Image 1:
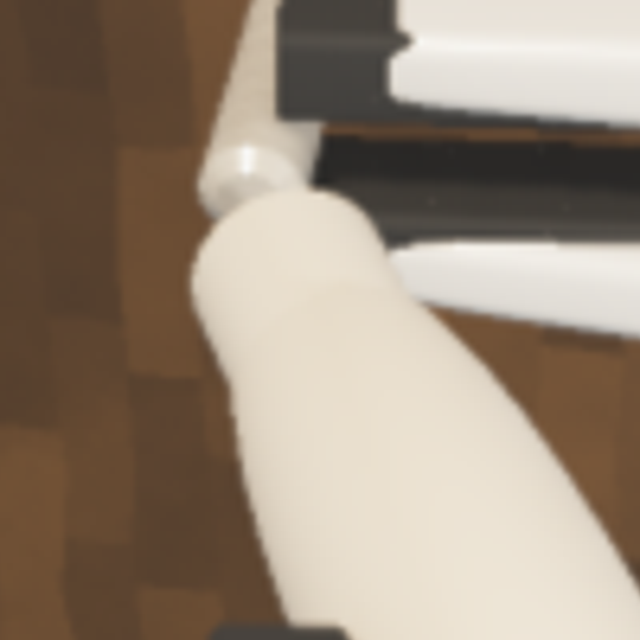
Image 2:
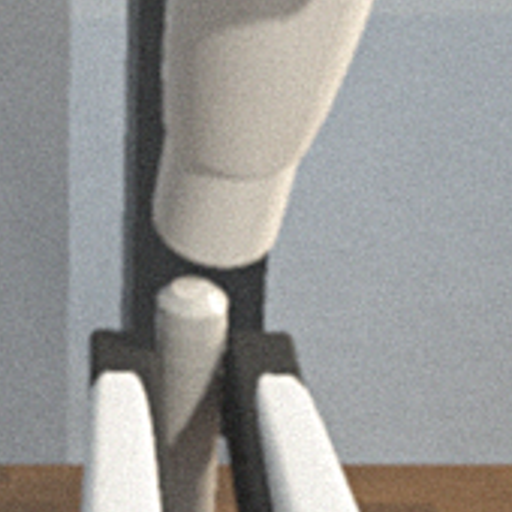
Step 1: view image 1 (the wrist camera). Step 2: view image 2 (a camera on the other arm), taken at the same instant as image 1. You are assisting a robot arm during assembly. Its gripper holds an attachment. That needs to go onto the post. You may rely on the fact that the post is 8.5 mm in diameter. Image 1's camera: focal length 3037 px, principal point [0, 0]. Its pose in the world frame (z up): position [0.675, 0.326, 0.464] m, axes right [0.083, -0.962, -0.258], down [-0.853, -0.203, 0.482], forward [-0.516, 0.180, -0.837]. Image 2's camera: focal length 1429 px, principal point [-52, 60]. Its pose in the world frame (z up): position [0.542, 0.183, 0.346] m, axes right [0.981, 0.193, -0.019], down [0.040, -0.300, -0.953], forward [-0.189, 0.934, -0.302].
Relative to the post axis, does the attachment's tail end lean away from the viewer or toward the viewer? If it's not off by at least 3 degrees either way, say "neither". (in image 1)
Toward
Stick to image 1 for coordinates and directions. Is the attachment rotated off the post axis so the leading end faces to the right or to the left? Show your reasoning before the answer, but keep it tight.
Leading end at [287, 273]
30 mm back along its center line: [400, 495]
If it were straight, that would be at [228, 521]
The difference has a component of 160.3 px to the right
At about 15.12 px/mm, that's 160.3 / 15.12 = 10.6 mm
Its tail end leans asin(10.6 / 30) = 21° that way, so its leading end points to the left
Final answer: Left
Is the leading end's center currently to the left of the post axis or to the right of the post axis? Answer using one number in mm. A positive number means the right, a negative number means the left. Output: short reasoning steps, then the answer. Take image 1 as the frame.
Leading end at [287, 273], post at [249, 201]
Gap along the axis ≈ 11.9 mm
Pushed straight on, it lands at [307, 190]
Its miss has a component of 53.3 px to the right
Scale that way ≈ 12.72 px/mm
Offset = 53.3 / 12.72 = 4.2 mm
Final answer: +4.2
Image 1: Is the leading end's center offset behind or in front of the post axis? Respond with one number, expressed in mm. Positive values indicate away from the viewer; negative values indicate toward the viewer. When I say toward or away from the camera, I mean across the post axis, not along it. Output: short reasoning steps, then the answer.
Image 1: leading end at [287, 273], post at [249, 201]
Image 2: leading end at [214, 219], post at [192, 288]
Let g be the gap along the axis, d the offset away from image 1's camera, and s the offset to the right in image 1
s ≈ 4.2 mm
In image 1 it looks 4.5 mm out along the axis: 0.55 g + 0.83 d - 0.01 s = 4.5
In image 2 it looks 8.3 mm out along the axis: 0.87 g + 0.04 d - 0.48 s = 8.3
Solving: g = 12.0 mm, d = -2.5 mm
Final answer: -2.5
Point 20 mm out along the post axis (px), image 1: [210, 346]
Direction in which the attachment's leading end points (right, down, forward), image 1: [-0.17, -0.41, 0.90]
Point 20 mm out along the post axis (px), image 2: [201, 141]
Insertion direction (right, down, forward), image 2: [0.01, 0.94, 0.35]
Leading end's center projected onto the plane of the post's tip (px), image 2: [209, 307]
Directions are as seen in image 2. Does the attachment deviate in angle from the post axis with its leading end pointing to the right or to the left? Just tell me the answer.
Left
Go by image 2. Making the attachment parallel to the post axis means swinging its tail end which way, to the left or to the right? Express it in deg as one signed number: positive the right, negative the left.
-6
